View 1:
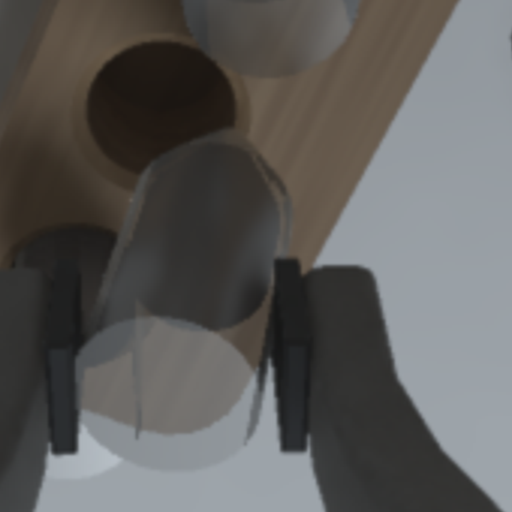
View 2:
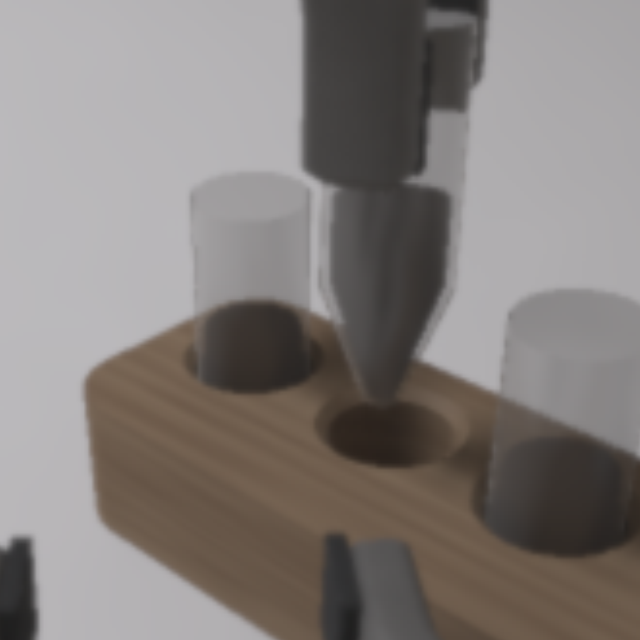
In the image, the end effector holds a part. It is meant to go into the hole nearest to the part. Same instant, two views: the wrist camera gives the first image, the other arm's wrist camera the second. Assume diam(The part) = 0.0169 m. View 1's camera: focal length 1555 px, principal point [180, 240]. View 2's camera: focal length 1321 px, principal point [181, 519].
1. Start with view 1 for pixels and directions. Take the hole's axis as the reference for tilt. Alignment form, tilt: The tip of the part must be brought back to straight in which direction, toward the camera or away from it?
The tip must be brought back 2° away from the camera.
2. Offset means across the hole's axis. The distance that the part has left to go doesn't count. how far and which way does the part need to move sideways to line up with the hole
8 mm left
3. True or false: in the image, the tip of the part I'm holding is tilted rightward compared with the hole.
True
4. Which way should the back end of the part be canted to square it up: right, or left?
It should be canted right.
